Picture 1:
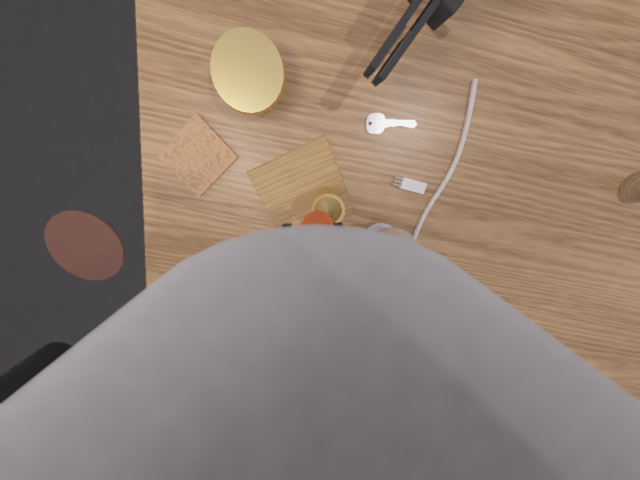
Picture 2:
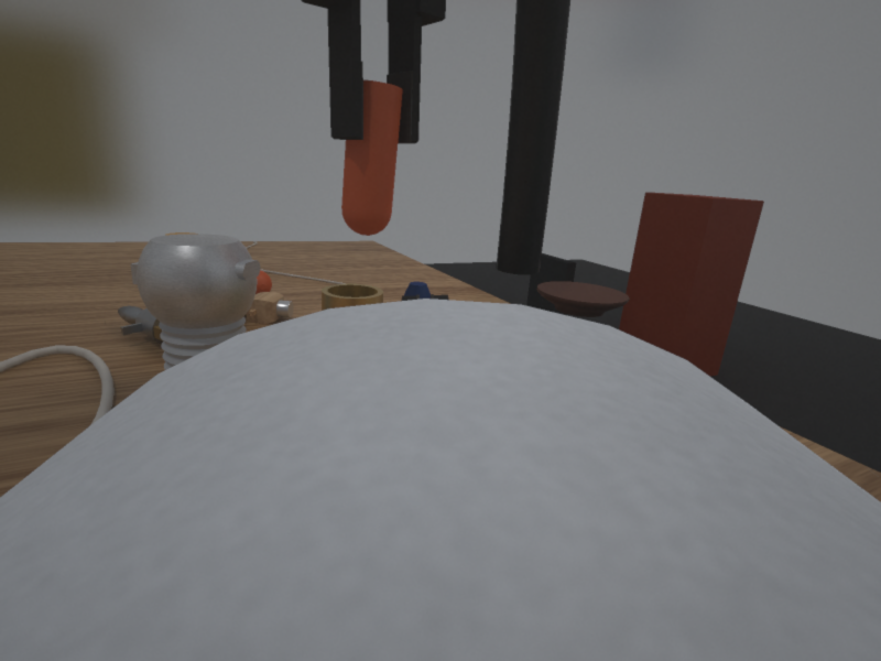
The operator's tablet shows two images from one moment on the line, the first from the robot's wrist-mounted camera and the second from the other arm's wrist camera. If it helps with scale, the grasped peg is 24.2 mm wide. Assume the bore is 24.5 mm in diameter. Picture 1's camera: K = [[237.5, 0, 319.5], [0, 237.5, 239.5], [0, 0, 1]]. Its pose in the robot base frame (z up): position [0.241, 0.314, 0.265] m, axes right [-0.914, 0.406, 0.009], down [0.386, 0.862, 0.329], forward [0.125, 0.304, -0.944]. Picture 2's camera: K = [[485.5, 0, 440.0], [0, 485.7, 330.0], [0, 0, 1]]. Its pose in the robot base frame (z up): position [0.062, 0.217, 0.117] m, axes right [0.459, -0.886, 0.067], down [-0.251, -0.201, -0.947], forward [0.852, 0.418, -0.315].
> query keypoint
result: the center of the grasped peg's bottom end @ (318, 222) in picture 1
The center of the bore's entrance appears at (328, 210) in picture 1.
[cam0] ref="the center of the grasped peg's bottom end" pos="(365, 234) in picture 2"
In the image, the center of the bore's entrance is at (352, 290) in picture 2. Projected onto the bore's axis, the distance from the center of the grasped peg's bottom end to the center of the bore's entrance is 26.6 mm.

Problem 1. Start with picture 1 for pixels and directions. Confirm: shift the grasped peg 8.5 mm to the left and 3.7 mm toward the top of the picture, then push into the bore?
No. That move goes the wrong way. Swing the grasped peg's tail end 4° to the right, pivoting on its leading end. Shift the grasped peg 8.5 mm to the right and 3.7 mm toward the top of the picture. Then guide it straight in.
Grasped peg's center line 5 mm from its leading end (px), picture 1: (318, 224)
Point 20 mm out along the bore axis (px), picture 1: (329, 215)
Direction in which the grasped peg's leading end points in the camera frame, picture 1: [0.06, -0.33, 0.94]
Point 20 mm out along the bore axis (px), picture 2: (353, 250)
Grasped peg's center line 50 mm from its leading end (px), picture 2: (373, 126)
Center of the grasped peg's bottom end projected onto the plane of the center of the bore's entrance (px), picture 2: (364, 287)
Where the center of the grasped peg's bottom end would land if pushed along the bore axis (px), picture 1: (318, 214)
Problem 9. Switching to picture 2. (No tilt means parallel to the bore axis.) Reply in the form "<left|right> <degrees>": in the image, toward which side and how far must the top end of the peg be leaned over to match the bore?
left 3
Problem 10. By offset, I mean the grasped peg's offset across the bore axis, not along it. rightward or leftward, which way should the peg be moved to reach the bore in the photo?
leftward
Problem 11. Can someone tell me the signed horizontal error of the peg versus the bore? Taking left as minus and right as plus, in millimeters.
+5.6 mm
